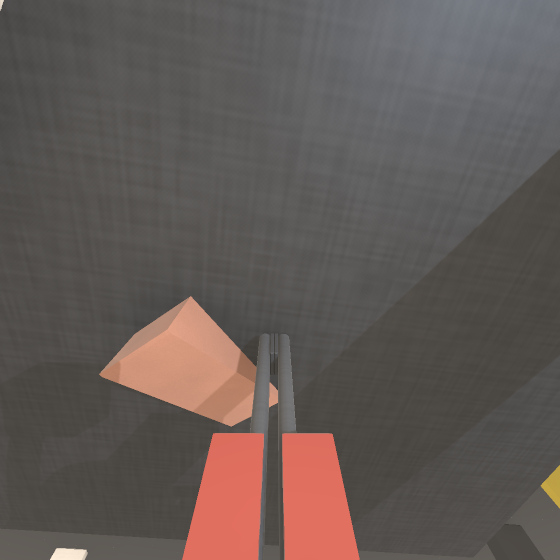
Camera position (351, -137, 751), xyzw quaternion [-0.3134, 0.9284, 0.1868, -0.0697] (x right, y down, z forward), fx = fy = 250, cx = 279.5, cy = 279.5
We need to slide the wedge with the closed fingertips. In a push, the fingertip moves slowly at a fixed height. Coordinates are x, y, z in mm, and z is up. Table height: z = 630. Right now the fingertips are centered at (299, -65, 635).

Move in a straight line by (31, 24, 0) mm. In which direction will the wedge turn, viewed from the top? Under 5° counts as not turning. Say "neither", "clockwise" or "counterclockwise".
counterclockwise

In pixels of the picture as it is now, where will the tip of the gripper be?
(203, 344)

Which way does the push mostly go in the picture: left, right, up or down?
left

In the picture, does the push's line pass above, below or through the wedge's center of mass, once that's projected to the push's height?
Above it
